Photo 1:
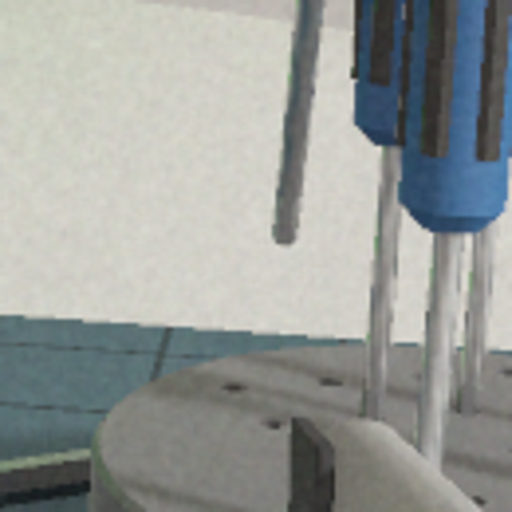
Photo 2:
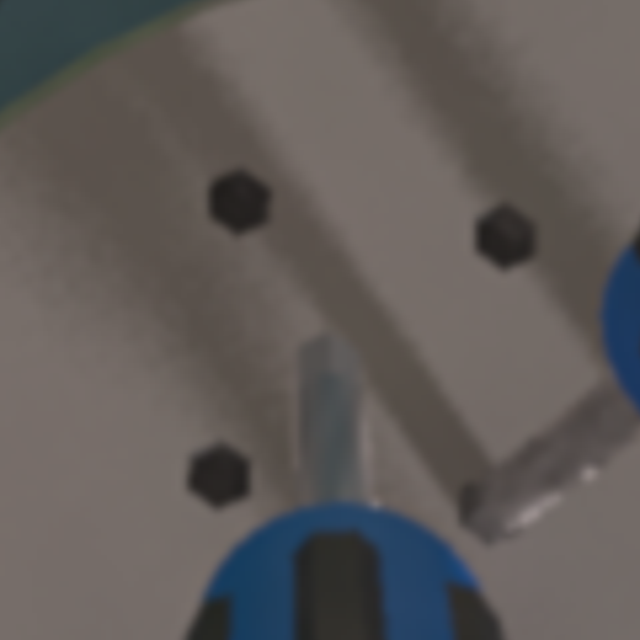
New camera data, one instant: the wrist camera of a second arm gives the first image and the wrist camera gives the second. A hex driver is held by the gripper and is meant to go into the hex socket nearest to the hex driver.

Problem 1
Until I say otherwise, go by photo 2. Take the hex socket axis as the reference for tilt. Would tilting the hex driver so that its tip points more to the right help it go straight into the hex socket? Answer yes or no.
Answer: no
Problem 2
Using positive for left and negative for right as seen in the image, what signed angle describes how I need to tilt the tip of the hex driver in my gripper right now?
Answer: 11.7°
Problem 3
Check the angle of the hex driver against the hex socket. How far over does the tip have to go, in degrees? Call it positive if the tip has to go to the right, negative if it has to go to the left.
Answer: -11.7°
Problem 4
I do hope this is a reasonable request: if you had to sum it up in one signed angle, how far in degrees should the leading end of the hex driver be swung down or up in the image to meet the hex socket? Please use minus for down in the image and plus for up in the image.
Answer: -27.3°
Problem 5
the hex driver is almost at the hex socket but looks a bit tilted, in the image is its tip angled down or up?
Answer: its tip is angled up.
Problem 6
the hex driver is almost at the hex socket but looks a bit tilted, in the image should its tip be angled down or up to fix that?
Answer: its tip should be angled down.
